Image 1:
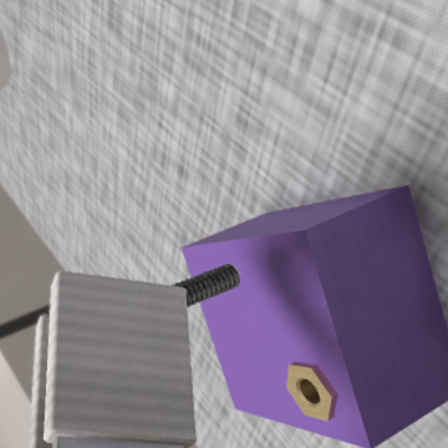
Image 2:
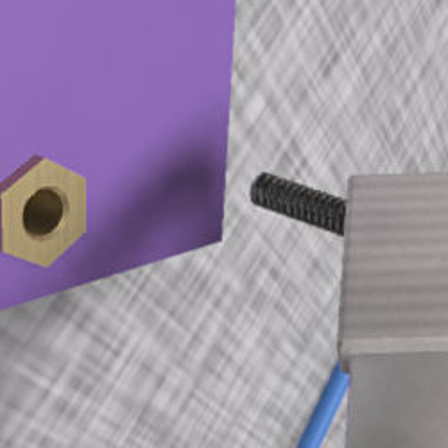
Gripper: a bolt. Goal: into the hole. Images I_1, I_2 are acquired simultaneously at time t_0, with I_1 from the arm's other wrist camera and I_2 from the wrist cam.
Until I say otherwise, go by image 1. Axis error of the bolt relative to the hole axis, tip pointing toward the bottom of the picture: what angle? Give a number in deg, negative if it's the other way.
1.5

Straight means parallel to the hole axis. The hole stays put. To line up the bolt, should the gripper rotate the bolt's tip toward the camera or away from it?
Rotate the tip 4.2° toward the camera.

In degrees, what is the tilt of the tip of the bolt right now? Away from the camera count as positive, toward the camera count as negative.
+4.2°

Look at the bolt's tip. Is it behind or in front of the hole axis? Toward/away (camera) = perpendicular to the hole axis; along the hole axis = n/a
in front

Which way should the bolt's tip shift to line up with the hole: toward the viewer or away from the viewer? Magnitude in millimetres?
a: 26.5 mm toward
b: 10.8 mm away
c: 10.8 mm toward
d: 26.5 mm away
b

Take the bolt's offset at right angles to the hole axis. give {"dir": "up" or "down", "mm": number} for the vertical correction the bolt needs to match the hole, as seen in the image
{"dir": "down", "mm": 31.8}
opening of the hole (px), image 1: (307, 392)
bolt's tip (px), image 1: (232, 275)
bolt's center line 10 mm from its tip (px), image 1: (197, 289)
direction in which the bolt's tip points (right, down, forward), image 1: [0.85, -0.32, 0.41]
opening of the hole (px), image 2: (46, 213)
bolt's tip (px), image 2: (259, 188)
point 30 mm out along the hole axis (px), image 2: (216, 274)
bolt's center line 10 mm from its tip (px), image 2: (310, 206)
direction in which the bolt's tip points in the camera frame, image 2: [-0.89, -0.32, 0.34]
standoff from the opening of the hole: 9.7 mm
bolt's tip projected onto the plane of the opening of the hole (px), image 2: (213, 174)
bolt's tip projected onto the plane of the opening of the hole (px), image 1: (265, 260)

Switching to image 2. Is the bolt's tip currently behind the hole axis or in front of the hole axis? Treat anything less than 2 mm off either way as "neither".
behind

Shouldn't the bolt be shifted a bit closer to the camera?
Yes

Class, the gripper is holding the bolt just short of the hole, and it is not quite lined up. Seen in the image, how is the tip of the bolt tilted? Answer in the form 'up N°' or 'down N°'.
up 2.1°
